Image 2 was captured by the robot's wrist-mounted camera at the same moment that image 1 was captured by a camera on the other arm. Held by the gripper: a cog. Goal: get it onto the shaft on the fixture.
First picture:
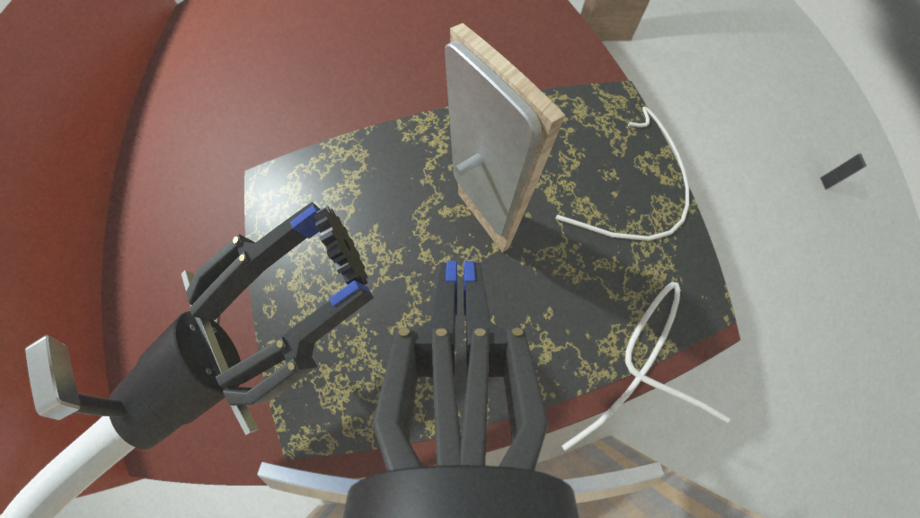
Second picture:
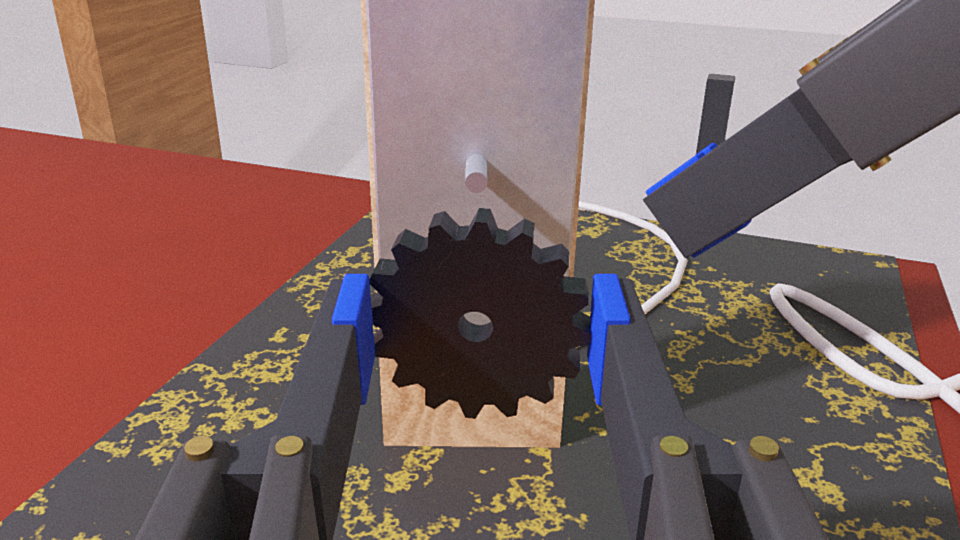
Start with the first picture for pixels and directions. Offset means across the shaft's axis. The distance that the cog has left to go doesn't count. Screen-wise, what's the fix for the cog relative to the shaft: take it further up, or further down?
Take it further up on the screen.
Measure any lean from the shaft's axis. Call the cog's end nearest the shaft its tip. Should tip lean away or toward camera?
away
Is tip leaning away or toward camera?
toward
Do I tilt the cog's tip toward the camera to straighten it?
No.
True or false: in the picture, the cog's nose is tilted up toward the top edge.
False
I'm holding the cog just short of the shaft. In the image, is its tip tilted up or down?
Down
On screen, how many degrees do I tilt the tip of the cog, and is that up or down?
6°, up
